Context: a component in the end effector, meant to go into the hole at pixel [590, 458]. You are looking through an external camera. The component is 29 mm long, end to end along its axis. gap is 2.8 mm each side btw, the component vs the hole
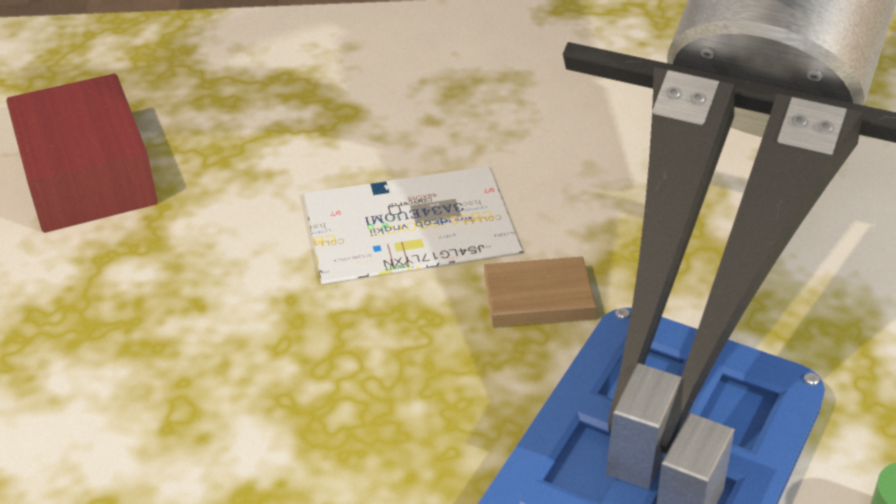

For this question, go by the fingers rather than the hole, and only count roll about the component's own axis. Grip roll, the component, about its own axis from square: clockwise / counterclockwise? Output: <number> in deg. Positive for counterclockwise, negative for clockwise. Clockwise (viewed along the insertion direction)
0
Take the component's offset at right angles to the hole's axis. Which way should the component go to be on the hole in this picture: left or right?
left
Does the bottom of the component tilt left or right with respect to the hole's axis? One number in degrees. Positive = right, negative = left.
-1
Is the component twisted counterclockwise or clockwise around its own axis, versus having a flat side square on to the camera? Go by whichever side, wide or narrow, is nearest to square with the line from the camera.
clockwise
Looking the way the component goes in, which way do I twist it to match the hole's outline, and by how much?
Clockwise, 4°
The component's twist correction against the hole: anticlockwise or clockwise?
The twist correction is clockwise.
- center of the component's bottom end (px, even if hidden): (638, 457)
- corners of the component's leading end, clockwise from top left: (630, 427), (668, 440), (647, 488), (607, 475)
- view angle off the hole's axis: 40 deg
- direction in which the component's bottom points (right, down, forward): [0.00, 0.75, 0.66]
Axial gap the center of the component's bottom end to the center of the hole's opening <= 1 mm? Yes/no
yes
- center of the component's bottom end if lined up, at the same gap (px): (590, 458)
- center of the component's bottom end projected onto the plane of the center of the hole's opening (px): (638, 458)
